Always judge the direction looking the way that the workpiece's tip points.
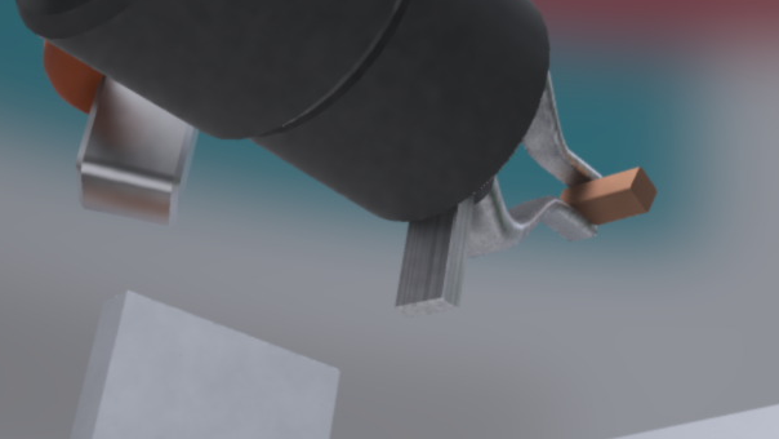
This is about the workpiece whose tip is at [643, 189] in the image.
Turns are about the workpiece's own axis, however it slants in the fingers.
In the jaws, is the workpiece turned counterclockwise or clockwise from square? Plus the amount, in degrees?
counterclockwise, 23°
